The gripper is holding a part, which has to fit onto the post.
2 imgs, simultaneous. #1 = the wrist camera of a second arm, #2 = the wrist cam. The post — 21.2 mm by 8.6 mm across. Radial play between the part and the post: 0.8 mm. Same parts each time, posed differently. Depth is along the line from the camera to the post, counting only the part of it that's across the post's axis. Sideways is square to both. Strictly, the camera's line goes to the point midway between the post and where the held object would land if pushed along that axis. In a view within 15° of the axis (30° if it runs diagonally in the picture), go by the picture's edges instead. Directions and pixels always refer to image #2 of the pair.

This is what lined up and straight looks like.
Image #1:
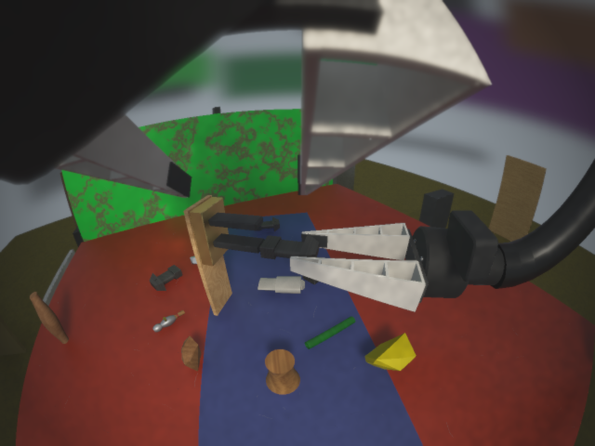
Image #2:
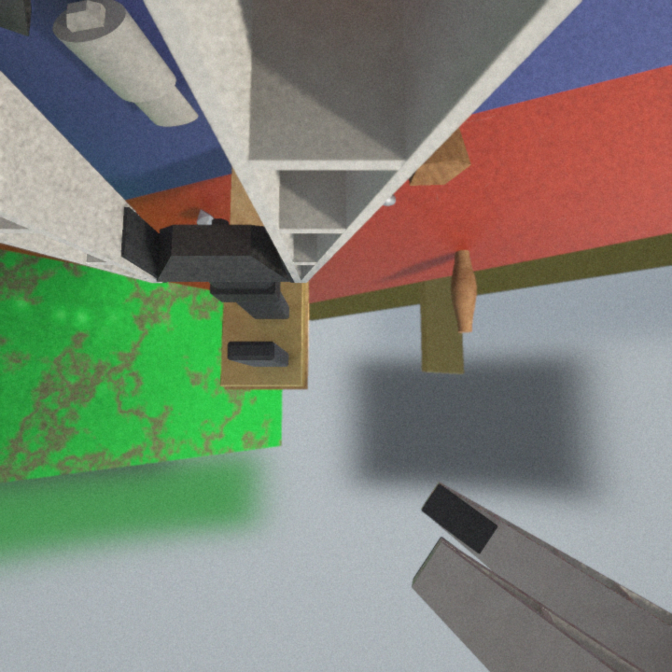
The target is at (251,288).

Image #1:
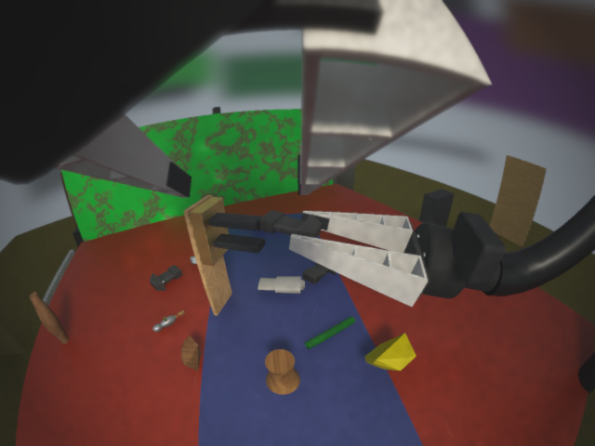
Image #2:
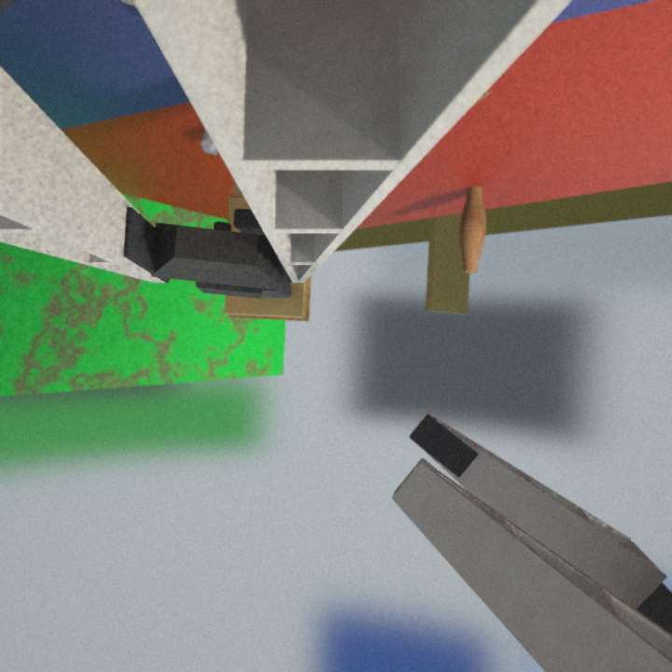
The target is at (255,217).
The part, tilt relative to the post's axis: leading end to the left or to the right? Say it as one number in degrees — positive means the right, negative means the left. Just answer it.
-9
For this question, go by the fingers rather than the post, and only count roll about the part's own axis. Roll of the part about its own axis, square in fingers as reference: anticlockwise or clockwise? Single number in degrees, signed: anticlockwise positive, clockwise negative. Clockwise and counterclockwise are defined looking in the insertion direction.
-4
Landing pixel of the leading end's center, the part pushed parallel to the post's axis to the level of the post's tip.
(235,281)
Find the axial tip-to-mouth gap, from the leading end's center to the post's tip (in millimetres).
3 mm

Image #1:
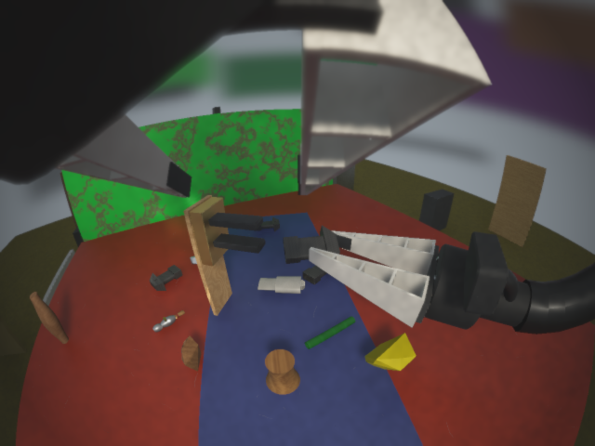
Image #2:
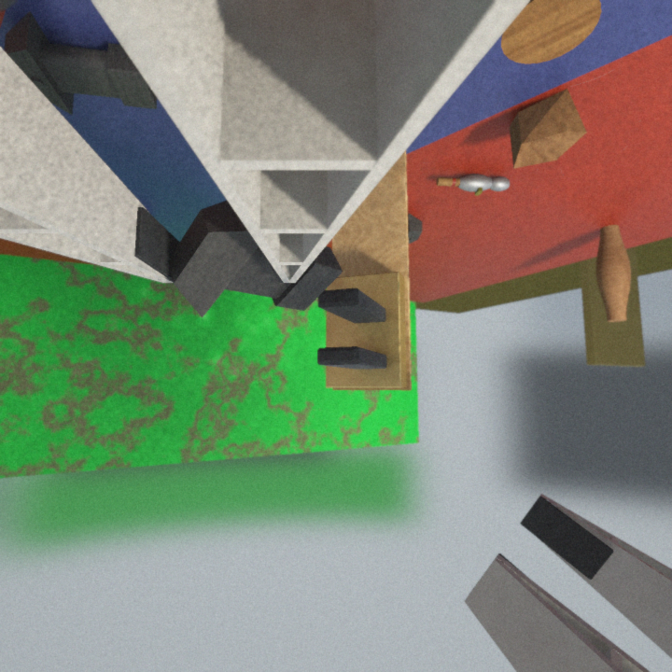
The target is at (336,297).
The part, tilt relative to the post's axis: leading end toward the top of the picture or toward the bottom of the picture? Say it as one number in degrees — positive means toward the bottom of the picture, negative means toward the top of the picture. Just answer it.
-12
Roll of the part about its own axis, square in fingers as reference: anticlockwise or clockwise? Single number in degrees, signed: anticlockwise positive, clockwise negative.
31
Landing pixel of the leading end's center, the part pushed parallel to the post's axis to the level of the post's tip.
(337,292)
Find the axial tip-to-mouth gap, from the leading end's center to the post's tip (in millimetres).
26 mm
